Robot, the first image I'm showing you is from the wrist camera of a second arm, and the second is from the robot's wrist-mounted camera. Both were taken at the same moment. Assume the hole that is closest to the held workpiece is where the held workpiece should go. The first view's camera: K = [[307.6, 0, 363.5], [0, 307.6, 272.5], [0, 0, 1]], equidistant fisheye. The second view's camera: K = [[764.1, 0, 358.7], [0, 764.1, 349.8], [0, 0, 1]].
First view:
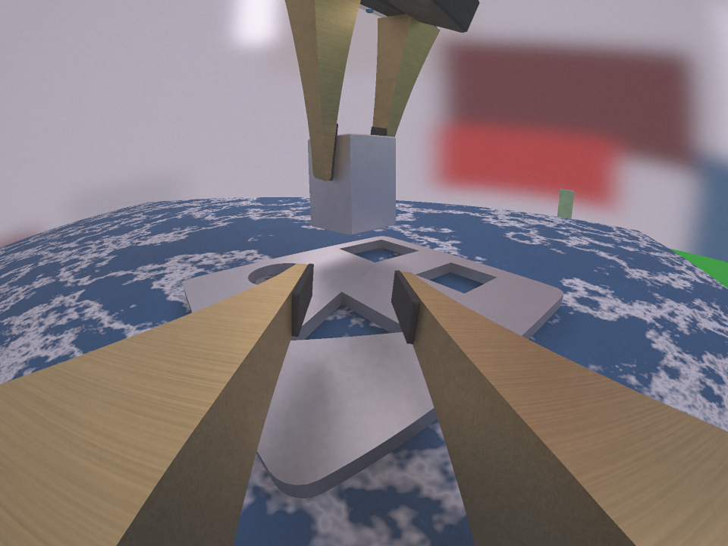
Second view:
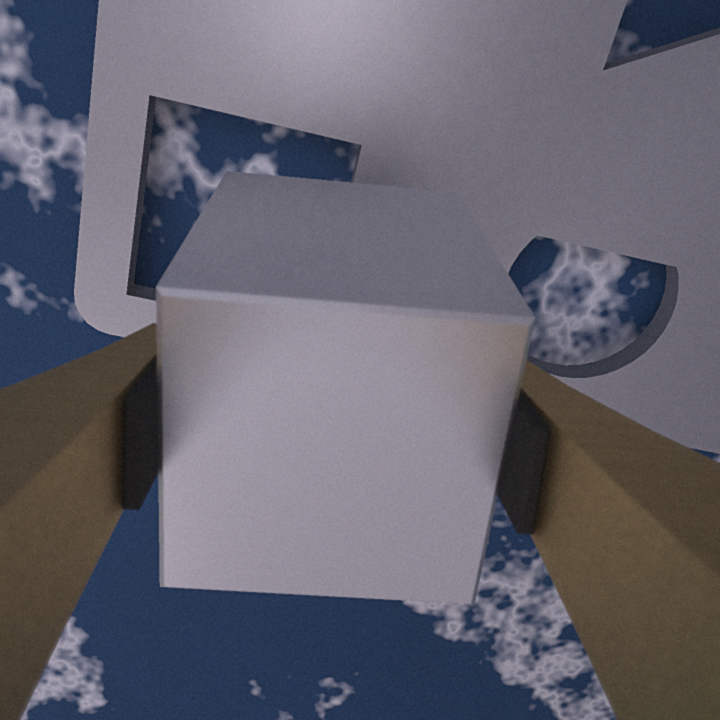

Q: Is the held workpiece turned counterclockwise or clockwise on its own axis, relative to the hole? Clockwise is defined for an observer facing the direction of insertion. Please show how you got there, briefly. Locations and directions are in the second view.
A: Across its leading end, its midline runs from (228, 280) to (436, 297)
Matched to the hole, that would run from (229, 266) to (433, 309)
So it's rolled about 8° counterclockwise
Answer: Counterclockwise
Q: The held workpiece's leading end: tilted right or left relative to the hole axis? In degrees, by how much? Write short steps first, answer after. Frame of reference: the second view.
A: Leading end at (333, 288)
50 mm back along its center line: (332, 452)
If it were straight, that would be at (332, 452)
The difference has a component of 0.0 px right
At about 9.34 px/mm, that's 0.0 / 9.34 = 0.0 mm
Its rear end leans asin(0.0 / 50) = 0° that way
Answer: 0°
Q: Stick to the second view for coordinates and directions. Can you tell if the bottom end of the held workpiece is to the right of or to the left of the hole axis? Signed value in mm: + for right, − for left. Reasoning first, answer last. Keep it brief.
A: Leading end at (333, 288), hole at (239, 222)
Gap along the axis ≈ 17.8 mm
Pushed straight in, it lands at (333, 255)
Its miss has a component of 98.3 px right
Scale that way ≈ 5.45 px/mm
Offset = 98.3 / 5.45 = 18.0 mm
Answer: 18.0
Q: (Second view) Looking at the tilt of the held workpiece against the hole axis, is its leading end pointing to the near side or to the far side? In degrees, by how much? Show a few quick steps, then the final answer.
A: Leading end at (333, 288)
50 mm back along its center line: (332, 452)
If it were straight, that would be at (332, 452)
The difference has a component of 0.0 px to the near side
At about 8.06 px/mm, that's 0.0 / 8.06 = 0.0 mm
Its rear end leans asin(0.0 / 50) = 0° that way
Answer: 0°
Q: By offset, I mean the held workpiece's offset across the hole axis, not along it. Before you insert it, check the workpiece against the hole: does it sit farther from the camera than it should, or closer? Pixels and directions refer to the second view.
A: Farther
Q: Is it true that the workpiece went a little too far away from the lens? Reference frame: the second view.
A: Yes
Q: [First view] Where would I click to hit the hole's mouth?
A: (378, 249)
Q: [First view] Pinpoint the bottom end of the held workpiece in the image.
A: (353, 225)
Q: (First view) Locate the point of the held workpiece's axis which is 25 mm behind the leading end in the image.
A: (352, 184)
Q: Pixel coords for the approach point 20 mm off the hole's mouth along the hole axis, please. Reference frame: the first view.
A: (378, 218)
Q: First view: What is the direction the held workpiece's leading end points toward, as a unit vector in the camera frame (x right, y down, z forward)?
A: [0.01, 0.94, 0.35]
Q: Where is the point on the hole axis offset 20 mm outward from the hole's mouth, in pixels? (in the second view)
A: (225, 256)
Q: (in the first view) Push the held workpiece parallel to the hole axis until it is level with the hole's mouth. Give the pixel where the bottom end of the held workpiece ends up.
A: (353, 254)
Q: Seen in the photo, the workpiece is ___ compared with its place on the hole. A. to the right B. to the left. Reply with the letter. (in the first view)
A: B
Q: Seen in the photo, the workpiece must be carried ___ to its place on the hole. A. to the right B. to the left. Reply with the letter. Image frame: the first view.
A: A
